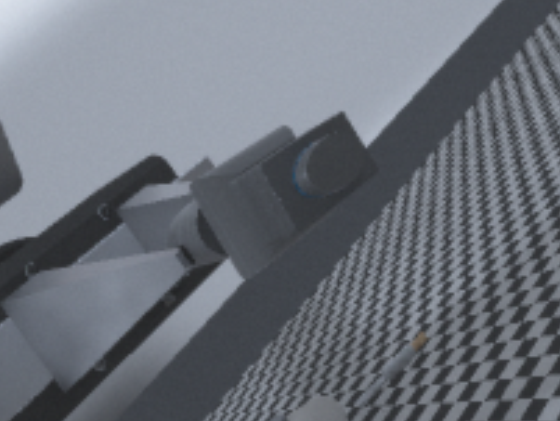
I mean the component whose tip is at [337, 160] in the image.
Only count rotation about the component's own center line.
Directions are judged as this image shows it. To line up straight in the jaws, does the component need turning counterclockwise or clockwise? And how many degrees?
6.6 degrees counterclockwise
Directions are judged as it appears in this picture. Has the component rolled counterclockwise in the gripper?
no
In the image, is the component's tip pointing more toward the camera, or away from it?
toward
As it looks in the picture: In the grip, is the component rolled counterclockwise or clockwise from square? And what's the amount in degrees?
6.6 degrees clockwise
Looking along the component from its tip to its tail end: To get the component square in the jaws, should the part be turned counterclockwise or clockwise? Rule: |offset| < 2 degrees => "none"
counterclockwise
